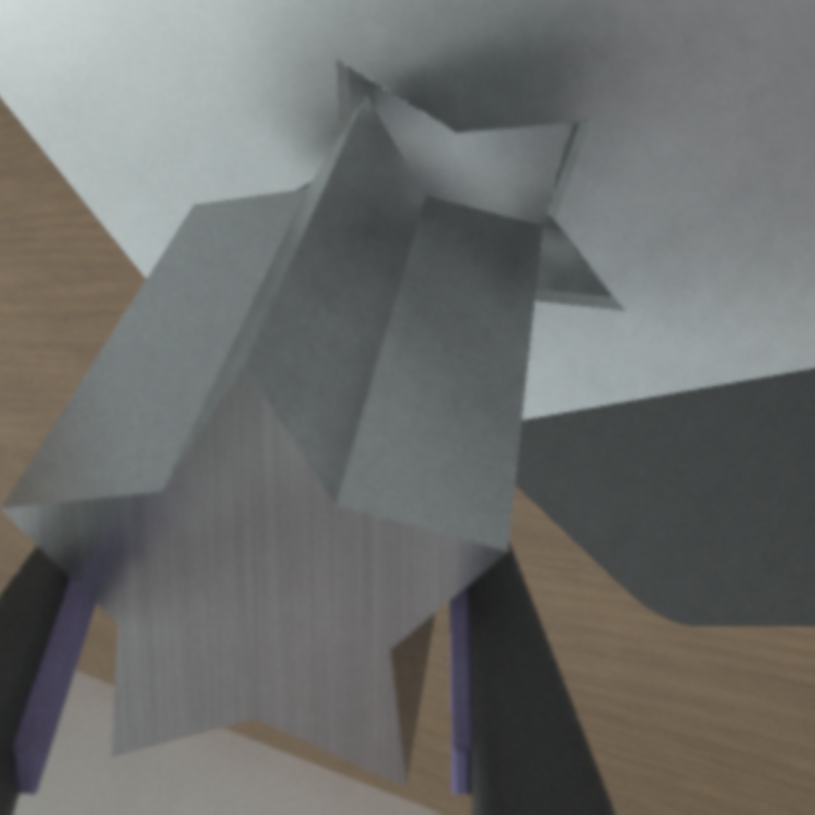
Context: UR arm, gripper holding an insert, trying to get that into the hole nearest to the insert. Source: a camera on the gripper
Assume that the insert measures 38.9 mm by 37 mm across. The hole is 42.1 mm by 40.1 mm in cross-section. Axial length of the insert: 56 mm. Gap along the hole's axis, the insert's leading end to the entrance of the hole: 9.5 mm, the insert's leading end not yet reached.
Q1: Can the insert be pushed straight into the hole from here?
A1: No. Tilt the insert's rear end 19° away from the camera, pivoting on its leading end. Turn it 27° counterclockwise, as seen from its rear end. Move the insert 6 mm right and 2 mm towards the camera. Then push it straight in.
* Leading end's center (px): [366, 266]
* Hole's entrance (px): [442, 217]
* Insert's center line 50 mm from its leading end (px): [267, 552]
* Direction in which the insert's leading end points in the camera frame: [0.12, -0.31, 0.94]
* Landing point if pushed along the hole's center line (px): [388, 209]
